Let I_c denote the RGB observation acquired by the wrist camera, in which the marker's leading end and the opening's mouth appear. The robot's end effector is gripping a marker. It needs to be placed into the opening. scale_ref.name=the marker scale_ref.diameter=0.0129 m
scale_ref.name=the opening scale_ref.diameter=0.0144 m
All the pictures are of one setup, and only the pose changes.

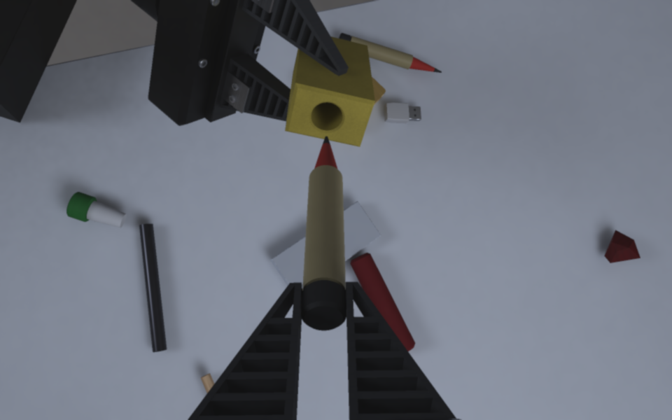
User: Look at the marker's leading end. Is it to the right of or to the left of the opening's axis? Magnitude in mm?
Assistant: 0.0 mm

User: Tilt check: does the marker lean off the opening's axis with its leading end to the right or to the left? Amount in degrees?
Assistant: 0°

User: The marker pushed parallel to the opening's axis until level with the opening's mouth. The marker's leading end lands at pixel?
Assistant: (326,117)

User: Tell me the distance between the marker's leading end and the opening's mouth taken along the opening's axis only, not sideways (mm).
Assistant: 16.9

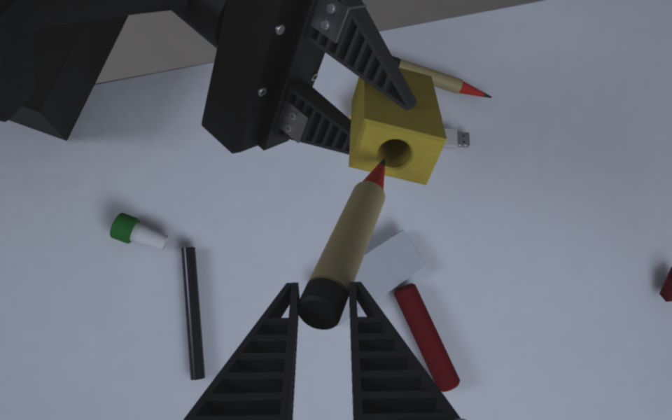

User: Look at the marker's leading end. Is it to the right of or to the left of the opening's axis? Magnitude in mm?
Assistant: 4.6 mm left

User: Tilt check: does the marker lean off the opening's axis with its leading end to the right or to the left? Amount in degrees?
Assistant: 12° right

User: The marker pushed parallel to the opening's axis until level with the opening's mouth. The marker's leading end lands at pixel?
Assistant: (383,159)

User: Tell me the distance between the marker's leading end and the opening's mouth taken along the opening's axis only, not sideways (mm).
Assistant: 0.3

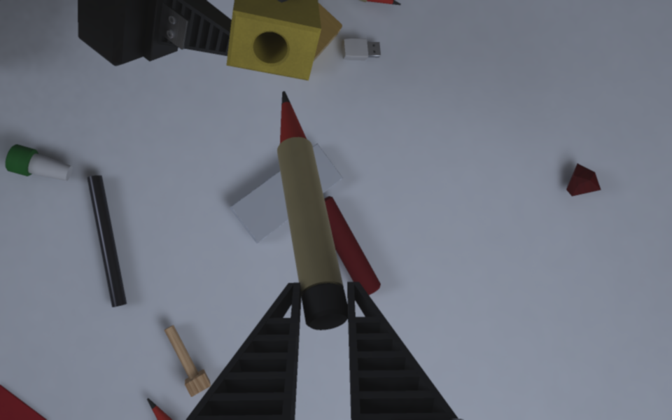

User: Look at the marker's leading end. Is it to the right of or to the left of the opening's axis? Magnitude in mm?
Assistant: 5.6 mm right

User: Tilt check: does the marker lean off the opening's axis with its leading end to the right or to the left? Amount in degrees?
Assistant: 8° left

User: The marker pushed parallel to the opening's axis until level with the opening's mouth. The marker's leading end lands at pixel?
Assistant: (283,59)

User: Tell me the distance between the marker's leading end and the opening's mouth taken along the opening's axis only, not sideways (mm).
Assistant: 25.7

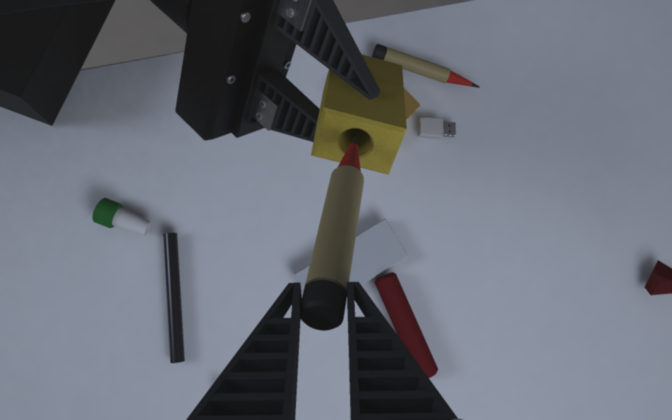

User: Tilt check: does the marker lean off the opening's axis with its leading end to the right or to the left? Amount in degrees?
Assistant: 4° right

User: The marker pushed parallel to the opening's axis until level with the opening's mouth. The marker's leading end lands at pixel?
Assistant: (355,136)

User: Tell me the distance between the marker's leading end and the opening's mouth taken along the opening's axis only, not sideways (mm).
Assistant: 0.8

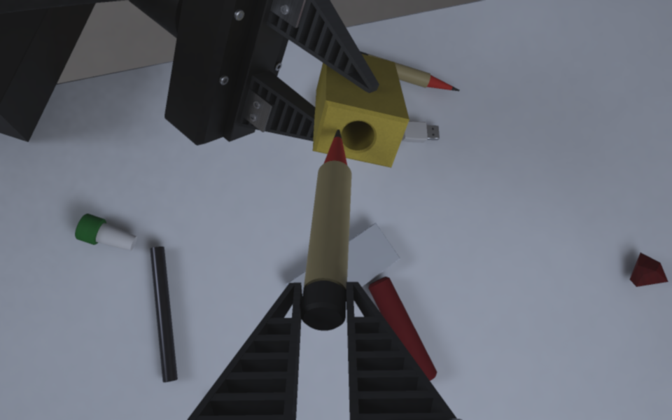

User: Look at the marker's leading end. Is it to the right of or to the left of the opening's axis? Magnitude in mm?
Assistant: 8.1 mm left

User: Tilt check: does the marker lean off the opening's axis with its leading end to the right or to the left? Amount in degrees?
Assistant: 3° right

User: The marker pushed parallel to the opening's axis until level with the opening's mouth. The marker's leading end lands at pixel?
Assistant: (338,130)

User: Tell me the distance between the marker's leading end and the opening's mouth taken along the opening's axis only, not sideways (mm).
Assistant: 0.2

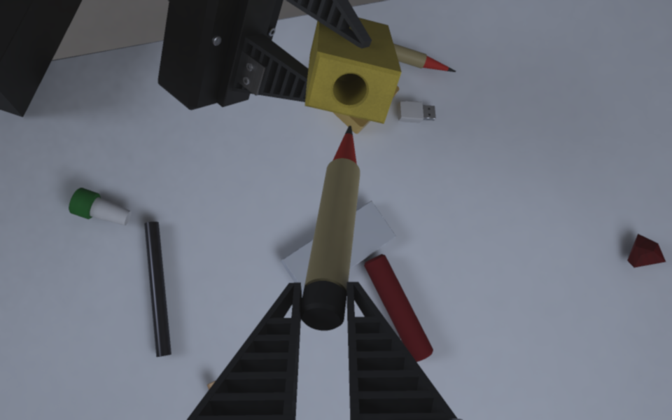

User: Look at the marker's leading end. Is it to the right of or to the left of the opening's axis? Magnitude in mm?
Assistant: 0.9 mm left

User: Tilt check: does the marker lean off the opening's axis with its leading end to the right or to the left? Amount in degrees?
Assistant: 7° right

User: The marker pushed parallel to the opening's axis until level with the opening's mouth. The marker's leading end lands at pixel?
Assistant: (349,114)

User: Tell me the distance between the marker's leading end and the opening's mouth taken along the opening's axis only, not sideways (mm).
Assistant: 11.7

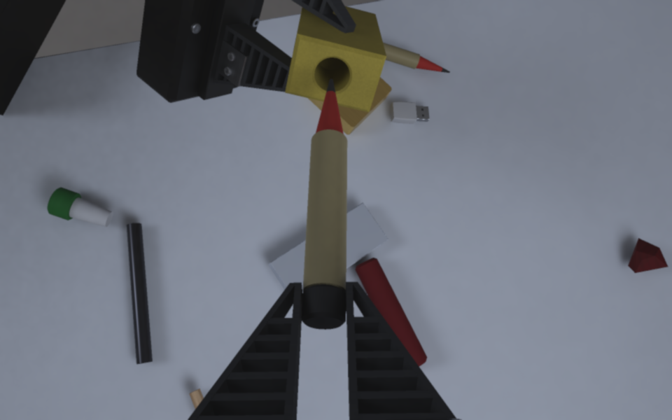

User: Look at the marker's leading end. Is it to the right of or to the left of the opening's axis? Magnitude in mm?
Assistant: 0.3 mm left

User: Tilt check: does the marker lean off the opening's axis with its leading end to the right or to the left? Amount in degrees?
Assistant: 1° right

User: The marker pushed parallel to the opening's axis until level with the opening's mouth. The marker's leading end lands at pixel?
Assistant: (331,71)

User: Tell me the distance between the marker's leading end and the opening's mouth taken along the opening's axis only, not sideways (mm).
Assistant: 9.5

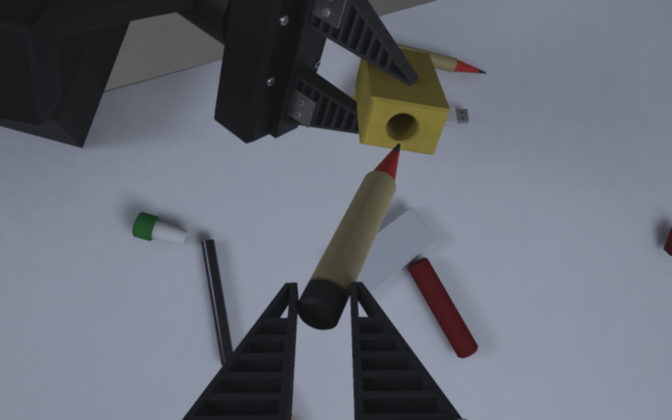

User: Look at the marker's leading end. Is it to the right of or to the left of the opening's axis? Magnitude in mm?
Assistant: 2.6 mm left

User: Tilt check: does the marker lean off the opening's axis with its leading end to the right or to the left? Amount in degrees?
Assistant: 19° right

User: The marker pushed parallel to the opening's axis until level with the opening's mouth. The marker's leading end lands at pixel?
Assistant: (394,119)

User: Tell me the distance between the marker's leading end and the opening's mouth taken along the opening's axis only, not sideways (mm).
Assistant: 21.3
